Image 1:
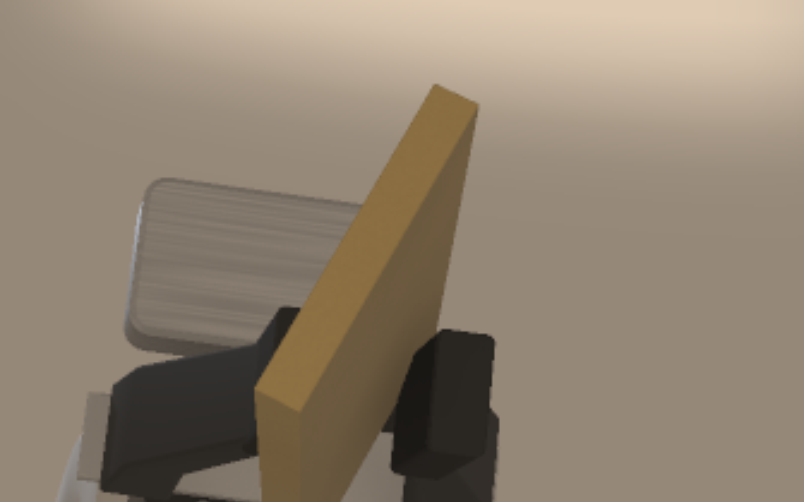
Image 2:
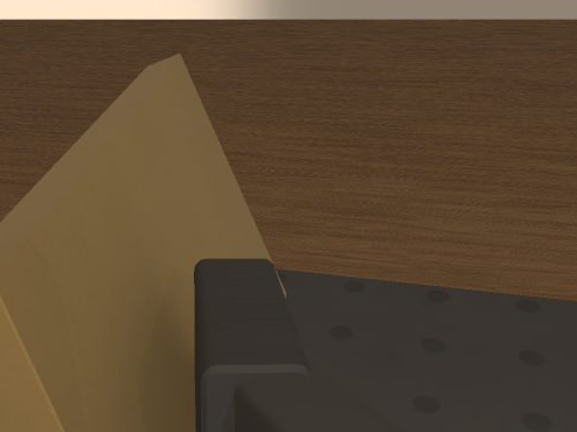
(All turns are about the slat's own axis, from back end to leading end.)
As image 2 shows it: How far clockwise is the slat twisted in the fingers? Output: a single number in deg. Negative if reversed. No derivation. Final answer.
-24
